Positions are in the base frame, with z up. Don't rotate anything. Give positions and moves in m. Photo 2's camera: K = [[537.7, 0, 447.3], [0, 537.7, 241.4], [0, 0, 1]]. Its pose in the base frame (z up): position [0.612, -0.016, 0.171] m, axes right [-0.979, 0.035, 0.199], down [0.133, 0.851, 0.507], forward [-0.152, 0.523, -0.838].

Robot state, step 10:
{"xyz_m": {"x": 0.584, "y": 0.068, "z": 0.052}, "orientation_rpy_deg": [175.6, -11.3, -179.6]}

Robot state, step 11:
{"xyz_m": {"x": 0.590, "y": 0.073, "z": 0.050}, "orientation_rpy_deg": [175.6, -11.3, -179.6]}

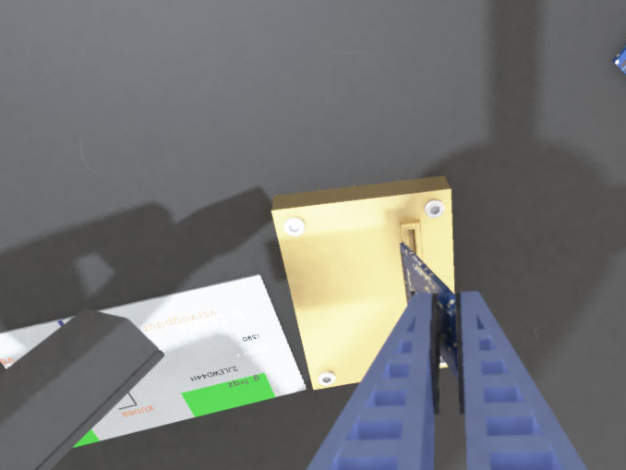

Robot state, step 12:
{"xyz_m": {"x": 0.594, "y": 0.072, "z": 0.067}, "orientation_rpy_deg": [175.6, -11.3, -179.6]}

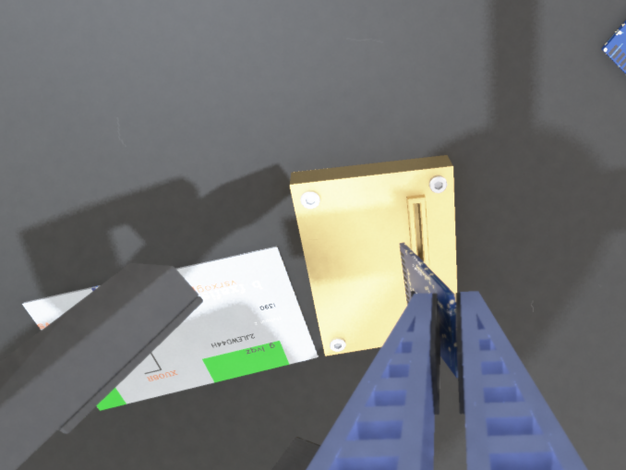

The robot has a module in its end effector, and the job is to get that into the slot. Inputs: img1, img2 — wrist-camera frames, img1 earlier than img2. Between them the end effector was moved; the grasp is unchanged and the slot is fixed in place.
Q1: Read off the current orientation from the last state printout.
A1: [175.6, -11.3, -179.6]
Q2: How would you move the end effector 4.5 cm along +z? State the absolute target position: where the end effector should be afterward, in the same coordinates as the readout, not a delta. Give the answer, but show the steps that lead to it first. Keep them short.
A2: Now at {"x": 0.594, "y": 0.072, "z": 0.067}
Move by {"x": 0.000, "y": 0.000, "z": 0.045}
x: 0.594 + 0.000 = 0.594
y: 0.072 + 0.000 = 0.072
z: 0.067 + 0.045 = 0.112
So: {"x": 0.594, "y": 0.072, "z": 0.112}
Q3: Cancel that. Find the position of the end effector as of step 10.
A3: {"x": 0.584, "y": 0.068, "z": 0.052}
